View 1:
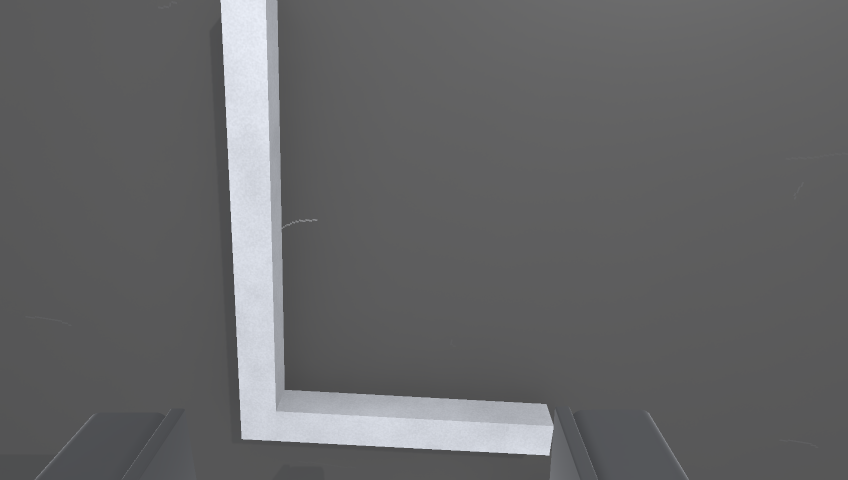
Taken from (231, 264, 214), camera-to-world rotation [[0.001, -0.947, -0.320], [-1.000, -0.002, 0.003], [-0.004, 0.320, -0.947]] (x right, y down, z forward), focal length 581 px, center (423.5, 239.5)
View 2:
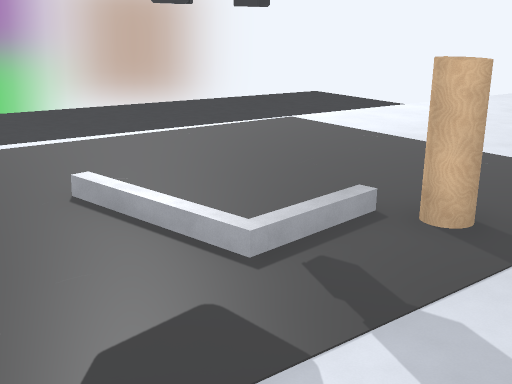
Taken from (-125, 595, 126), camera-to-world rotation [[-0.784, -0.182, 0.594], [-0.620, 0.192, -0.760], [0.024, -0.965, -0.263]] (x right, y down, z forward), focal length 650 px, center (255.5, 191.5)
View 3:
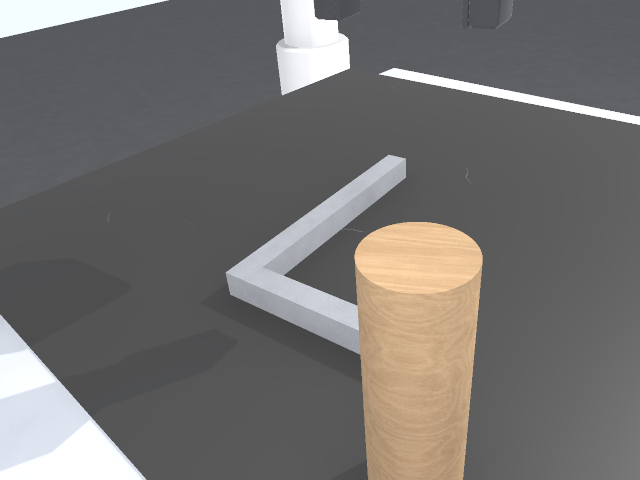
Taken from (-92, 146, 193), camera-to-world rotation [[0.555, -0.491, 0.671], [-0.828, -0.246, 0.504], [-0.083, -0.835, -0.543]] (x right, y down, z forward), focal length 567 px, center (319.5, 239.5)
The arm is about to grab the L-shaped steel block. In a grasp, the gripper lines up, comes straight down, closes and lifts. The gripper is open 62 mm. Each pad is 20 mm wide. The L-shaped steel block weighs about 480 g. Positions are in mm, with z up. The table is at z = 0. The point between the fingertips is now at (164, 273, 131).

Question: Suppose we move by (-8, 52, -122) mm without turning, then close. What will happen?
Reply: It's held firmly, and lifts cleanly.

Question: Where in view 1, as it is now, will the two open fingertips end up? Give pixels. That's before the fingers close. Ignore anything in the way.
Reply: (182, 256) and (346, 255)

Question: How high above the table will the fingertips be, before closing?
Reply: 9 mm
